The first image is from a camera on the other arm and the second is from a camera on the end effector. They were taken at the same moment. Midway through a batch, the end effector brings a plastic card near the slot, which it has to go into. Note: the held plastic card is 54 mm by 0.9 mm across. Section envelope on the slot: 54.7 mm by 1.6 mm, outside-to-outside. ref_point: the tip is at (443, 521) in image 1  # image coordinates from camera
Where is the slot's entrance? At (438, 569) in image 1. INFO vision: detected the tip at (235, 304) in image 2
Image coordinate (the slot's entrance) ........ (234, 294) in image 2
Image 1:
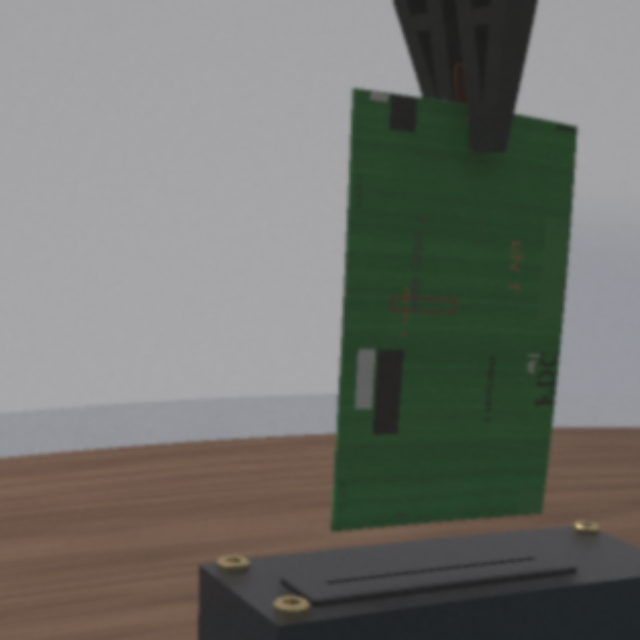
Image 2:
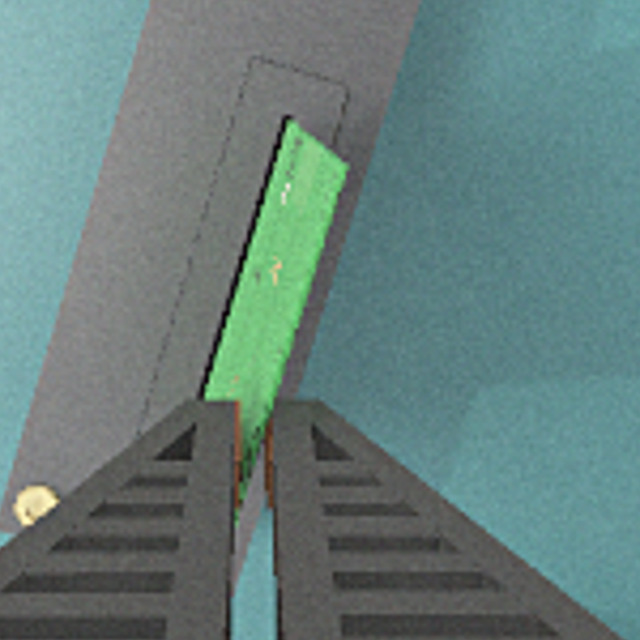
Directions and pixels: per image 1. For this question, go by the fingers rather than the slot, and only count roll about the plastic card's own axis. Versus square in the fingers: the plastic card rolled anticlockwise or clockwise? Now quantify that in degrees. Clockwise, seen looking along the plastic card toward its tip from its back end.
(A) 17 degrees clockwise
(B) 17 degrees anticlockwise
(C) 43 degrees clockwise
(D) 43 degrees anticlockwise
A
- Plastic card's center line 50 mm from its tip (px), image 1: (463, 282)
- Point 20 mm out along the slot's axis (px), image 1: (446, 478)
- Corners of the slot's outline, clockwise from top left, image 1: (327, 581), (531, 557), (535, 559), (331, 583)
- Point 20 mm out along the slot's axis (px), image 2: (236, 315)
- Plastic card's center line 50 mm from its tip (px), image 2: (245, 371)
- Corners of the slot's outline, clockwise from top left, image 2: (282, 119), (292, 122), (187, 464), (177, 461)
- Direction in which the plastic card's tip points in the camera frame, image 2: [-0.03, -0.12, 0.99]
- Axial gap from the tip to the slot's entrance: 10.6 mm
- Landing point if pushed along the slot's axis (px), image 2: (234, 293)
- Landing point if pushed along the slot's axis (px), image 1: (438, 569)
